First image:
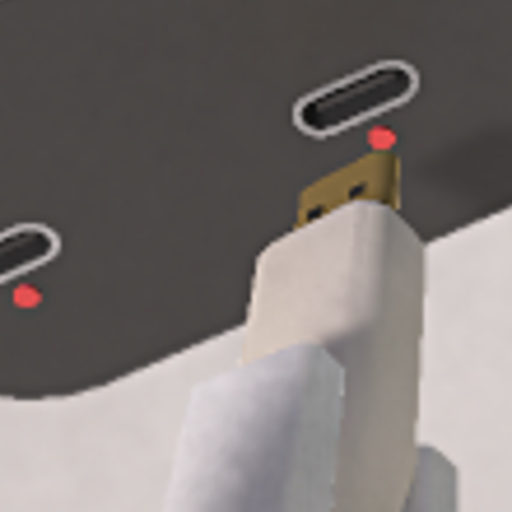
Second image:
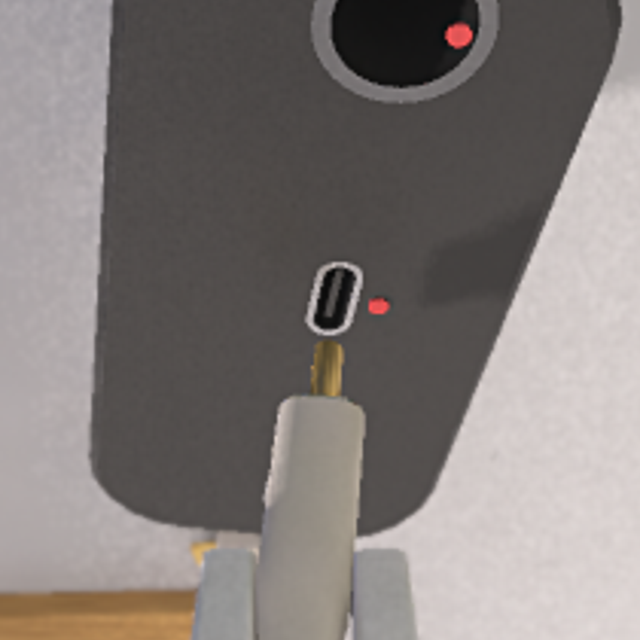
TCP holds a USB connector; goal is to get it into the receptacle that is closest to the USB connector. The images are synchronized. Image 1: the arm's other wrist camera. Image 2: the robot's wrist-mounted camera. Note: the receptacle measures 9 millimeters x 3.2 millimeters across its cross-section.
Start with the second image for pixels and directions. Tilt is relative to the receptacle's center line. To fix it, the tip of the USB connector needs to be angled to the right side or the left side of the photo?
It needs to be angled to the left side.

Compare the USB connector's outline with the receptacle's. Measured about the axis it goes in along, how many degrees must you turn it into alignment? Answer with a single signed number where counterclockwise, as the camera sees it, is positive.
-9.2 degrees

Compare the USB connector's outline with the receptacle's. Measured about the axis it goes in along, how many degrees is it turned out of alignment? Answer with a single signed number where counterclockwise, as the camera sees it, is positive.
+9.2 degrees

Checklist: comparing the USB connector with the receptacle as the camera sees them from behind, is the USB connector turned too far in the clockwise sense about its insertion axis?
No

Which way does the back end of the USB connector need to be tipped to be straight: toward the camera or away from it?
The back end needs to be tipped toward the camera.

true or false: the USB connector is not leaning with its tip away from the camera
true

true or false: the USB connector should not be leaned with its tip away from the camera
false

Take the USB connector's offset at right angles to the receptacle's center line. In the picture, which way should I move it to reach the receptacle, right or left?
right

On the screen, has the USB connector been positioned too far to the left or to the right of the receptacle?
It has been positioned too far to the left.
